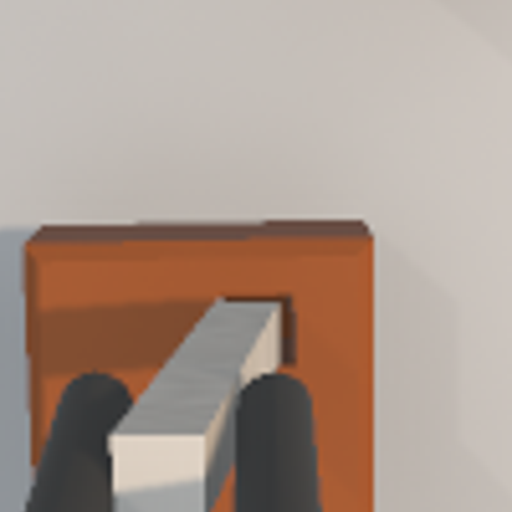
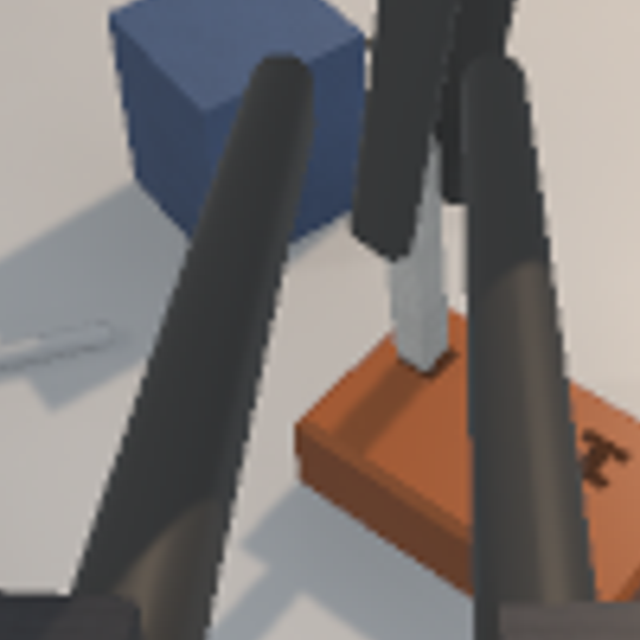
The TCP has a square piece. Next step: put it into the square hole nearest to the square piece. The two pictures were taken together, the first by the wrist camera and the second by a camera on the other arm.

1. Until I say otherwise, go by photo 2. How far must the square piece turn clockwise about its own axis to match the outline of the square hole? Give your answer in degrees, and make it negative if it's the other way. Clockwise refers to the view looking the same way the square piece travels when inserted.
-1

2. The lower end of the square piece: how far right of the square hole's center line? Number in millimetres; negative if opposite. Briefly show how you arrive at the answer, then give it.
Tip at [422, 349], square hole at [428, 356]
Gap along the axis ≈ 3.1 mm
Pushed straight in, it lands at [422, 359]
Its miss has a component of 5.6 px left
Scale that way ≈ 5.31 px/mm
Offset = 5.6 / 5.31 = 1.1 mm
So: -1.1

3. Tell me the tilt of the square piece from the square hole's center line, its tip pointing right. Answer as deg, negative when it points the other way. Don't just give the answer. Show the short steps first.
Tip at [422, 349]
30 mm back along its center line: [414, 252]
If it were straight, that would be at [424, 241]
The difference has a component of 10.4 px left
At about 5.83 px/mm, that's 10.4 / 5.83 = 1.8 mm
Its back end leans asin(1.8 / 30) = 3° that way, so its tip points right
So: 3

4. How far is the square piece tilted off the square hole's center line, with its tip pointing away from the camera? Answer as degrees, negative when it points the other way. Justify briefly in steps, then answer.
If it were straight, the square piece would be seen about 38° from end-on
It's seen about 34° from end-on
Its back end leans 38 - 34 = 4° towards the camera, so its tip points away from the camera
So: 4

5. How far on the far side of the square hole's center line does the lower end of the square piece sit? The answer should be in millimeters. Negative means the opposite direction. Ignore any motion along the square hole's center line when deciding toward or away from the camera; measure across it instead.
-0.7

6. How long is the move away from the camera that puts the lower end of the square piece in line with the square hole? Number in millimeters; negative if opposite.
0.7
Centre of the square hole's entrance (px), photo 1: [257, 331]
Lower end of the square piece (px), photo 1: [247, 332]
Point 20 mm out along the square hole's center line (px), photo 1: [258, 364]
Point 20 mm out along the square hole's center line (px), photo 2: [429, 288]
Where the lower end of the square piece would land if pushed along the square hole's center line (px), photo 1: [247, 327]

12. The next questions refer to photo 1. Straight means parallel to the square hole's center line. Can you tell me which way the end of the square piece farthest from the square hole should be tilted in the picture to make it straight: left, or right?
Right

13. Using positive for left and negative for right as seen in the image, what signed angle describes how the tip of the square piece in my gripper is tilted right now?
-6°
